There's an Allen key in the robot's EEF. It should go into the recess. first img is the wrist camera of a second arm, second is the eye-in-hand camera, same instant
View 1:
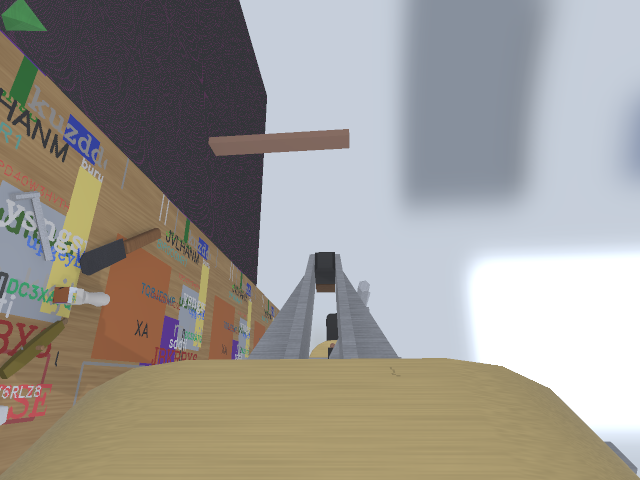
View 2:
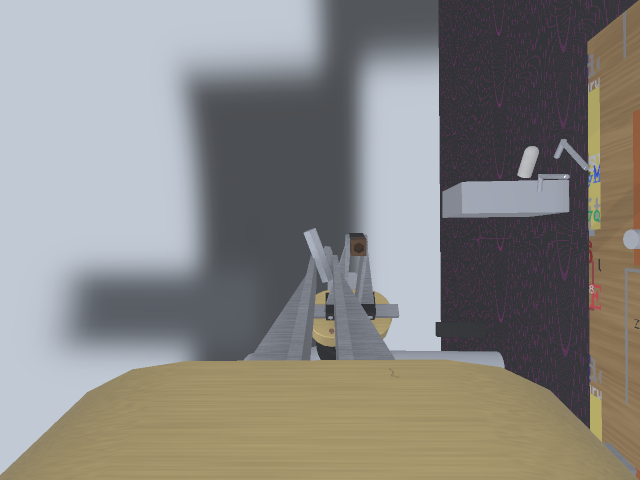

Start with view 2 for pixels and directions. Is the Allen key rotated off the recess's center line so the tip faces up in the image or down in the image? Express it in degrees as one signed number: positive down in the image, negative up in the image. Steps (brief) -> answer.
Tip at x=327, y=250
50 mm back along its center line: x=326, y=268
If it were straight, that would be at x=327, y=274
The difference has a component of 6.3 px up in the image
At about 1.99 px/mm, that's 6.3 / 1.99 = 3.2 mm
Its rear end leans asin(3.2 / 50) = 4° that way, so its tip points down in the image
Answer: 4

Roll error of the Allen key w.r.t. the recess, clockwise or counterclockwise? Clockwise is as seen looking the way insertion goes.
counterclockwise

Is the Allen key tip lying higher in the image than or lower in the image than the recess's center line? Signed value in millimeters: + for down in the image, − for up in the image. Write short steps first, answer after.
Tip at x=327, y=250, recess at x=358, y=248
Gap along the axis ≈ 0.3 mm
Pushed straight in, it lands at x=327, y=250
Its miss has a component of 2.7 px down in the image
Scale that way ≈ 1.57 px/mm
Offset = 2.7 / 1.57 = 1.7 mm
Answer: 1.7

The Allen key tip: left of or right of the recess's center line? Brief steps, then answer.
Tip at x=327, y=250, recess at x=358, y=248
Gap along the axis ≈ 0.3 mm
Pushed straight in, it lands at x=327, y=250
Its miss has a component of 31.7 px left
Scale that way ≈ 1.61 px/mm
Offset = 31.7 / 1.61 = 19.7 mm
Answer: left
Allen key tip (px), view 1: x=364, y=285
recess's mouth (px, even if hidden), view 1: x=325, y=283
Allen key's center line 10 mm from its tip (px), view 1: x=362, y=292
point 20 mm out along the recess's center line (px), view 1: x=326, y=299
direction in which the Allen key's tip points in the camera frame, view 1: [-0.04, -0.49, -0.87]
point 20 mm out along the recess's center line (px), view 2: x=361, y=256
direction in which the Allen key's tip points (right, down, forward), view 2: [0.03, -0.14, 0.99]
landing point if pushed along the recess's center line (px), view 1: x=364, y=285
